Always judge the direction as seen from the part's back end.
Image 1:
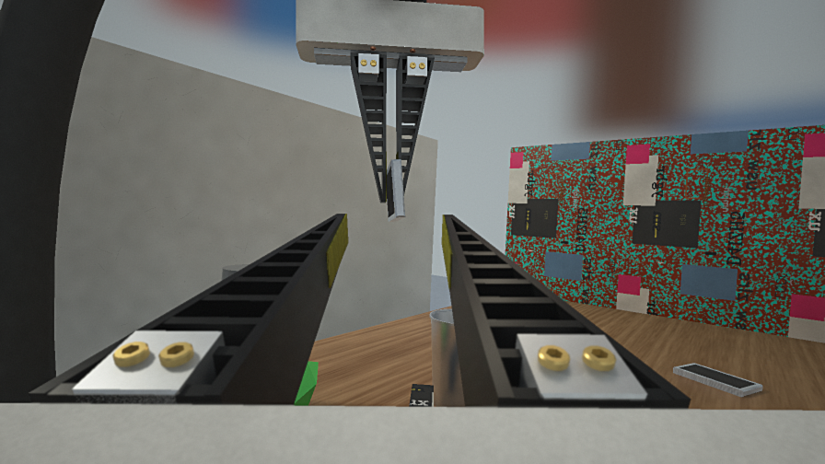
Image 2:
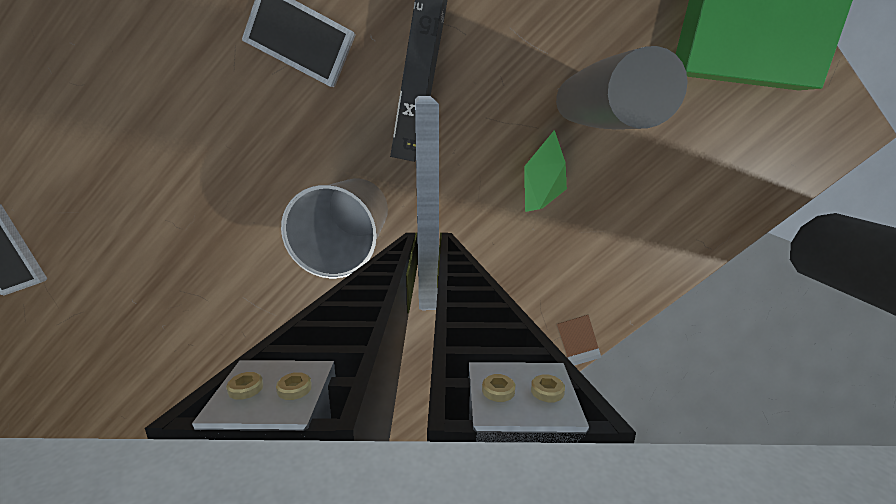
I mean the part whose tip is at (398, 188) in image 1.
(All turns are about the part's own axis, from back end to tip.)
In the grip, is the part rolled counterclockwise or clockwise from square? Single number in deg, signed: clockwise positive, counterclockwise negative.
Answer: 4

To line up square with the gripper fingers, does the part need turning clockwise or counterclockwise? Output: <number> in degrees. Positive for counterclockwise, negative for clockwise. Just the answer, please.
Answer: 4
